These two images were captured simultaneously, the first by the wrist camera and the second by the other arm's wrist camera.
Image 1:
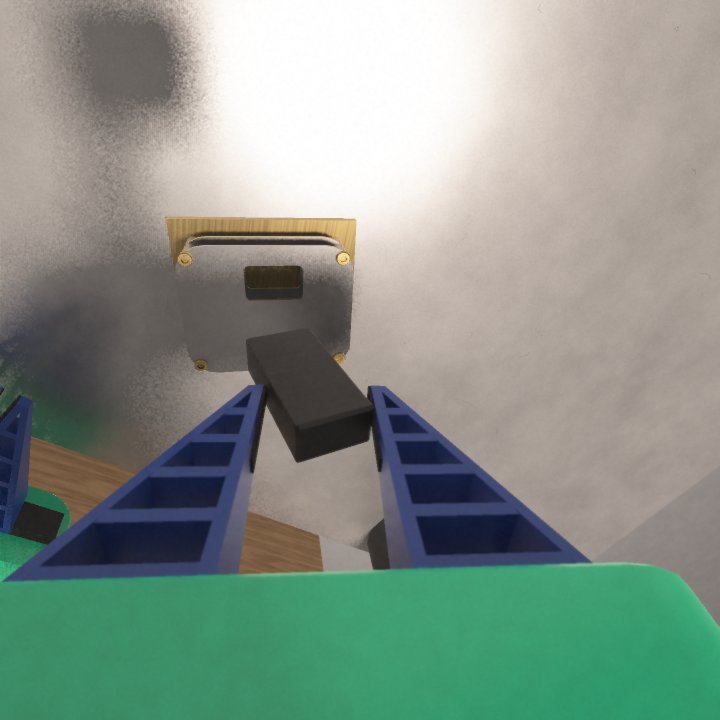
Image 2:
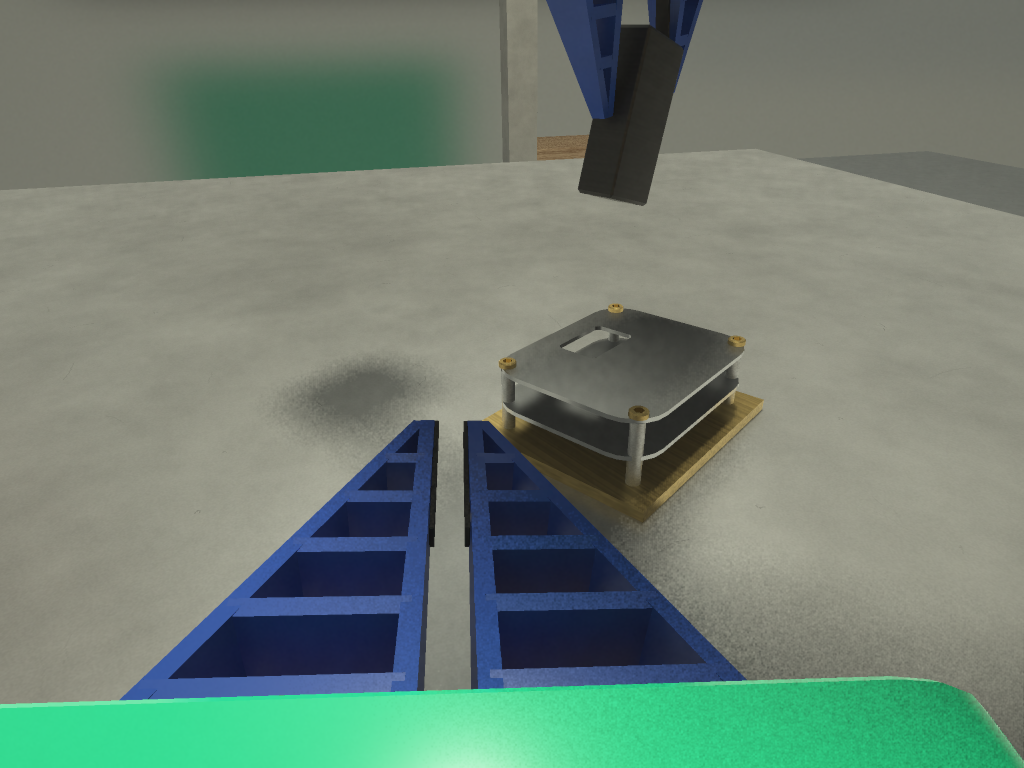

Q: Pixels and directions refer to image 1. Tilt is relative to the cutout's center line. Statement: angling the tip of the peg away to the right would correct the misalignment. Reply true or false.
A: true
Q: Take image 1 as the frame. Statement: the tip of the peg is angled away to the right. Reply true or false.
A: false
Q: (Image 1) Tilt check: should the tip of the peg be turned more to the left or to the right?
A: right
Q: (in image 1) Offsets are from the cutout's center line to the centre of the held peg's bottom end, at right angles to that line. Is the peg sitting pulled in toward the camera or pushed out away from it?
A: Pushed out away from the camera, 3.8 mm.
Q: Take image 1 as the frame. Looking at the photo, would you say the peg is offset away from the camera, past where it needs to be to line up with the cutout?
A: Yes
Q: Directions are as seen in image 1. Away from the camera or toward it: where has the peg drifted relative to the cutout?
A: Away from it
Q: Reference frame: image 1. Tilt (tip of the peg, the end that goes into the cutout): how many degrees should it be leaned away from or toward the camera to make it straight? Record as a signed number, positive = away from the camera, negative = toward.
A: 1.9°
